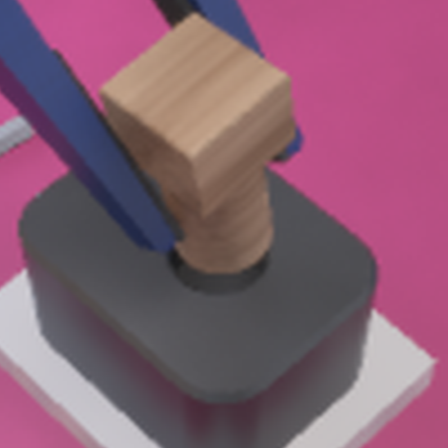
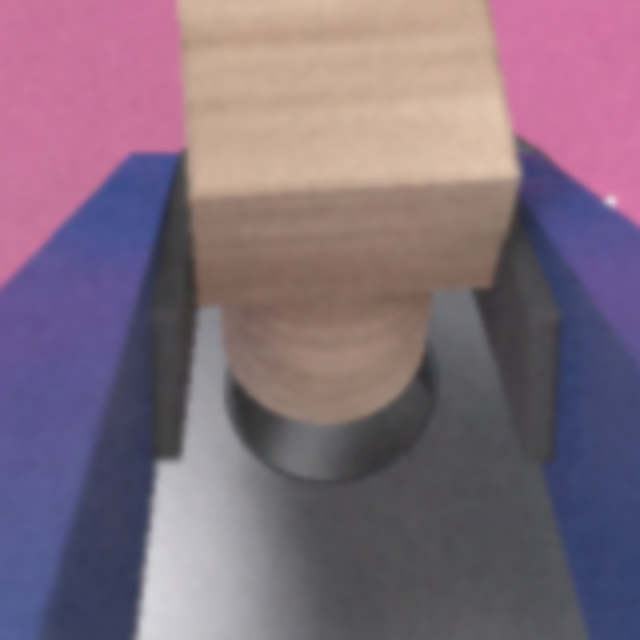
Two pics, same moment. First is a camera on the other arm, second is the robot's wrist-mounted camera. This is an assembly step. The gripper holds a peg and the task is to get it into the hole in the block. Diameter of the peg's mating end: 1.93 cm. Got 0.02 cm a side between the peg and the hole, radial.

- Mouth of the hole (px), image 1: [218, 251]
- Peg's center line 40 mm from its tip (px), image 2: [336, 102]
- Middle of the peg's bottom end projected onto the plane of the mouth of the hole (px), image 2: [332, 365]
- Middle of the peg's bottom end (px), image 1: [223, 232]
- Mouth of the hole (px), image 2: [330, 381]
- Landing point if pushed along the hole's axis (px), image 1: [223, 257]
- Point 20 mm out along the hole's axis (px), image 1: [218, 190]
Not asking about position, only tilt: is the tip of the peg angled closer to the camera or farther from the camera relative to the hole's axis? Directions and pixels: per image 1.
Farther
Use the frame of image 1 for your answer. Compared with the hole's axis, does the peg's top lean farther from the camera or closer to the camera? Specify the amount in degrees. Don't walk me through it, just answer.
Closer, 3.9 deg
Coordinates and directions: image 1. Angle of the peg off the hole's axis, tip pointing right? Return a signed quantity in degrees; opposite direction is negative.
6.2
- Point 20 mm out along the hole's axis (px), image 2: [308, 288]
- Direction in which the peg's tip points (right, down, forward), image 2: [0.00, 0.51, 0.86]
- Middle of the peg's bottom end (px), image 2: [323, 327]
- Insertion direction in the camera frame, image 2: [0.13, 0.52, 0.84]
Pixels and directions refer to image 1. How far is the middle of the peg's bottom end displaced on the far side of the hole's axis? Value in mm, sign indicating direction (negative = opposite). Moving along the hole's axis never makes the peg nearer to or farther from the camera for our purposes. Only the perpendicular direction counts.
-1
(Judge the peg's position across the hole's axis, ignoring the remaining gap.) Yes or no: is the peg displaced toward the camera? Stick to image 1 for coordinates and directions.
Yes
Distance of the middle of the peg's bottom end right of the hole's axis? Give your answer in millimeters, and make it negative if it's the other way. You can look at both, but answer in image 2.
0
